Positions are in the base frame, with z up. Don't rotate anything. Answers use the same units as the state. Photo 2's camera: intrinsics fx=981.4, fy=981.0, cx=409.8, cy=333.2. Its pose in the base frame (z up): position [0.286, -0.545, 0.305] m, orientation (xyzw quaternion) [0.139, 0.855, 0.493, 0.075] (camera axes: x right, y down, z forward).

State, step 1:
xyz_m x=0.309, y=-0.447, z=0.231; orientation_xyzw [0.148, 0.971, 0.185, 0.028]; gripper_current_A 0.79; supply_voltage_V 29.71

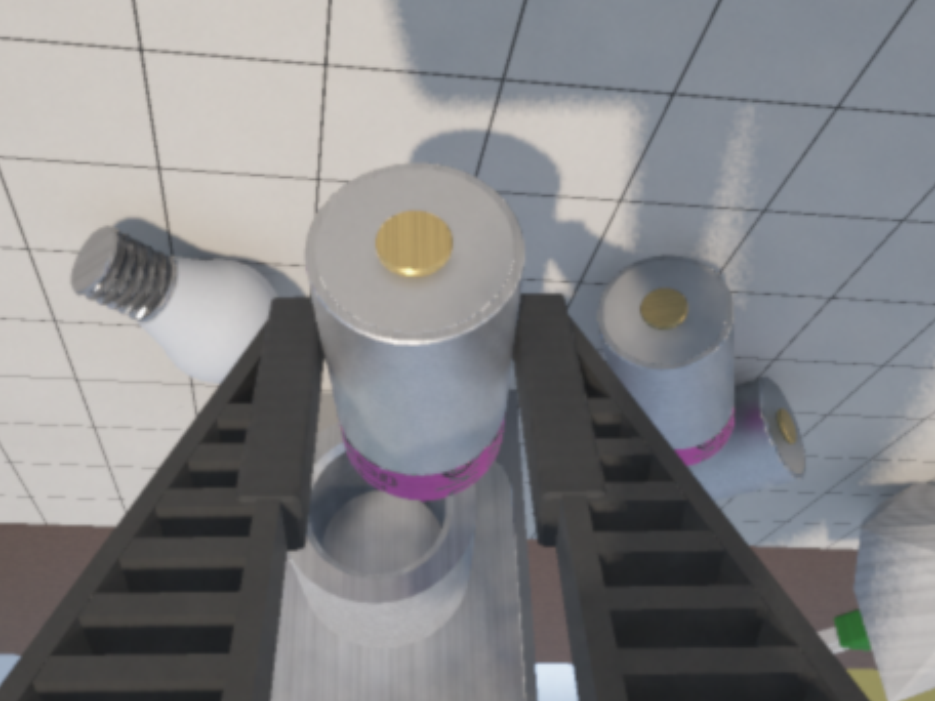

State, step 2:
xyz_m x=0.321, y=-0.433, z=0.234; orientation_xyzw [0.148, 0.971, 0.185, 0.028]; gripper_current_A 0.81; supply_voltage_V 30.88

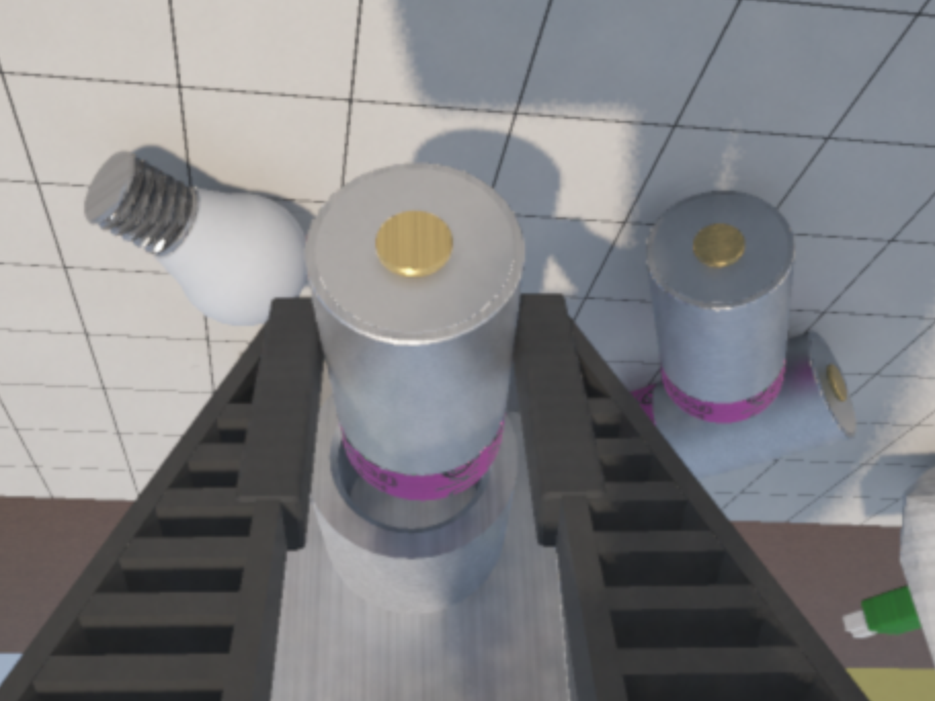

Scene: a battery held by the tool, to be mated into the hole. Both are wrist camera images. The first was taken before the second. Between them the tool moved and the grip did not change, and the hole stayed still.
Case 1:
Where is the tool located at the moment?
x=0.321, y=-0.433, z=0.234
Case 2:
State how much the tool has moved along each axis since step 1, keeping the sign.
x=0.012, y=0.014, z=0.003
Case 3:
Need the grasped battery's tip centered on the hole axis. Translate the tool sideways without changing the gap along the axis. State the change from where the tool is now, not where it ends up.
x=0.002, y=-0.001, z=-0.004
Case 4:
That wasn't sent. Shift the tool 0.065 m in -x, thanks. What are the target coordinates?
x=0.256, y=-0.433, z=0.234
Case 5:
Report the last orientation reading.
[0.148, 0.971, 0.185, 0.028]
